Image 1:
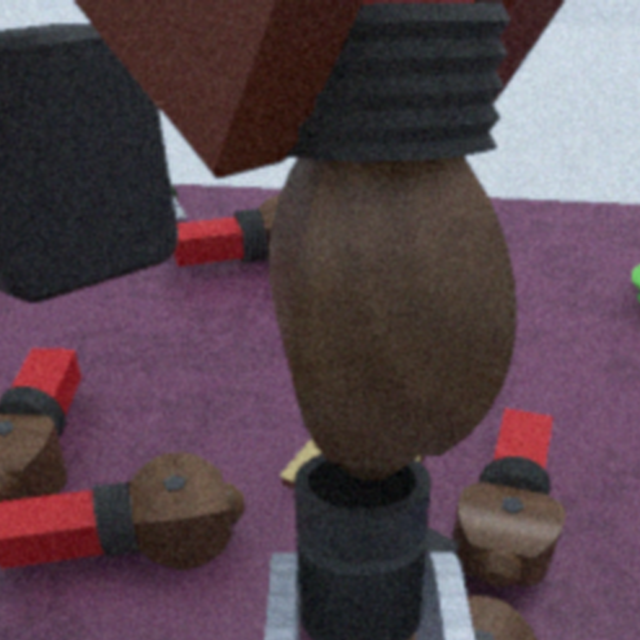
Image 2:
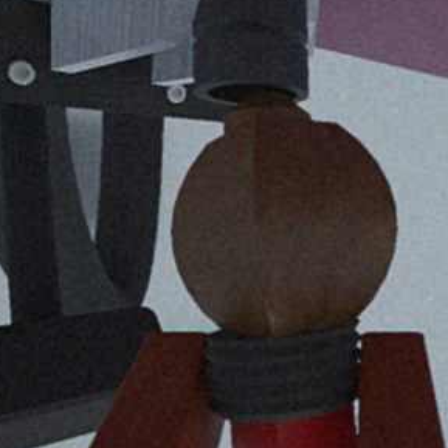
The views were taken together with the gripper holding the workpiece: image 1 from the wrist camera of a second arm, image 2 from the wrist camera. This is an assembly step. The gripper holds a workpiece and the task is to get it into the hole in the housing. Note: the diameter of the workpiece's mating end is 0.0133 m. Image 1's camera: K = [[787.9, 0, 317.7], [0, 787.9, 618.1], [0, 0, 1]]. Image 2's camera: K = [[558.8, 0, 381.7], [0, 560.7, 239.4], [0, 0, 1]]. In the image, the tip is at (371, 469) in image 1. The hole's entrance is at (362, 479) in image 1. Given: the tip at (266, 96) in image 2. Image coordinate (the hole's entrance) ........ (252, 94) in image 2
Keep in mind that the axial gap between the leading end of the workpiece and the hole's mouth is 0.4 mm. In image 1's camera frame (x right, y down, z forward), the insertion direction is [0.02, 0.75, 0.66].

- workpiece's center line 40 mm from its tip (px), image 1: (380, 86)

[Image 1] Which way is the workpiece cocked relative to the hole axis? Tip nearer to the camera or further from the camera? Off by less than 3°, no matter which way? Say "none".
nearer

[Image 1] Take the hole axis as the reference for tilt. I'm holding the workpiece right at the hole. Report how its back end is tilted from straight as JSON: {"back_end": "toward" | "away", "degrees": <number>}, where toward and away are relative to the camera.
{"back_end": "away", "degrees": 5.0}
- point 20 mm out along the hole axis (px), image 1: (364, 318)
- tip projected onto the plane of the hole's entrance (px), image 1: (371, 472)
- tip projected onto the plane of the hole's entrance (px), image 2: (266, 94)

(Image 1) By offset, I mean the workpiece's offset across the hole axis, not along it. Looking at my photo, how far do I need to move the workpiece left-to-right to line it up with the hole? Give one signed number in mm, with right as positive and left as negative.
-1.2 mm
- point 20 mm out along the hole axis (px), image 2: (255, 226)

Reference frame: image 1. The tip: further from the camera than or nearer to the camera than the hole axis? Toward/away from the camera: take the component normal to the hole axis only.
further

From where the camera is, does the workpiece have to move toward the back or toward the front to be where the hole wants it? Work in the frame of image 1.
front
